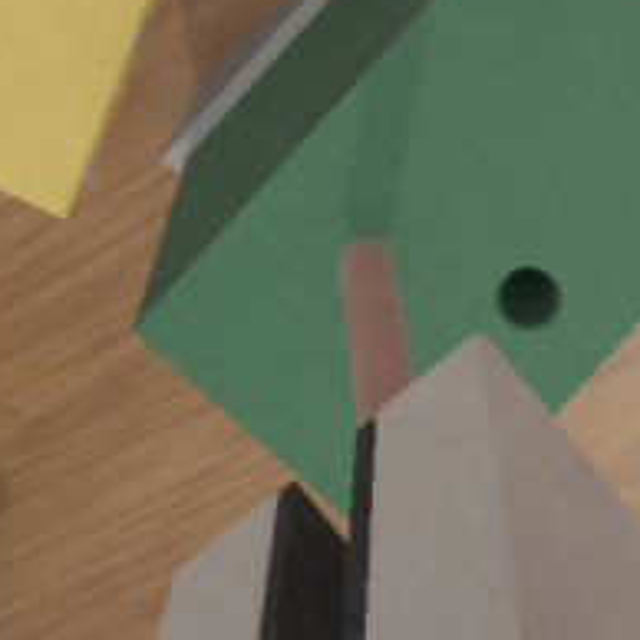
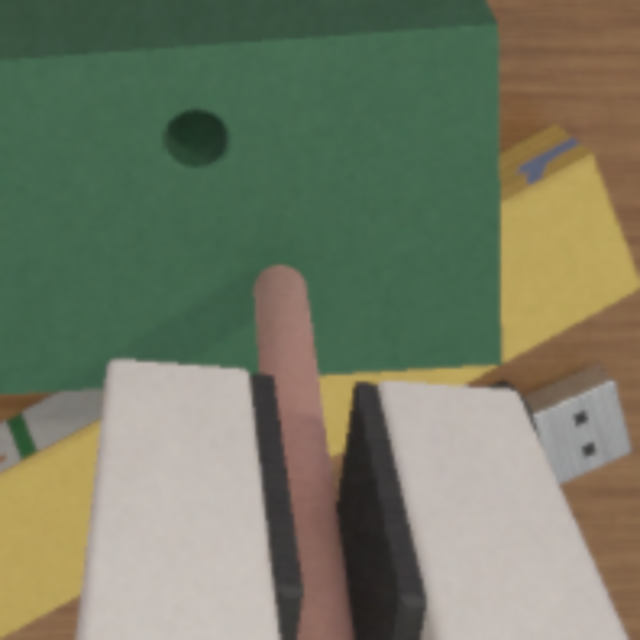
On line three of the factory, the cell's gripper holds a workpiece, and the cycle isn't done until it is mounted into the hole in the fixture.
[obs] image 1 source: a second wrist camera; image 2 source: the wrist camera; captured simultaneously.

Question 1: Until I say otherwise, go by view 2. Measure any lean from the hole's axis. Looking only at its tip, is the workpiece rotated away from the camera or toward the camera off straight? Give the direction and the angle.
Away from the camera, 7°

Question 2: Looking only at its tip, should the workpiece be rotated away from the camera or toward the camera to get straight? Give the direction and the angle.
Toward the camera, 7°

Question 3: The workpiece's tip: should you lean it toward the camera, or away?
toward

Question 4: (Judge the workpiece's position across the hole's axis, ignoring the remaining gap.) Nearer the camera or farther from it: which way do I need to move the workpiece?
Nearer the camera.

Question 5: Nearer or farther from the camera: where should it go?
nearer

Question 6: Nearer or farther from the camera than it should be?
farther

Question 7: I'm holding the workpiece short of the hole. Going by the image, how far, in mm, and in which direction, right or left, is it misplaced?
5.9 mm, right
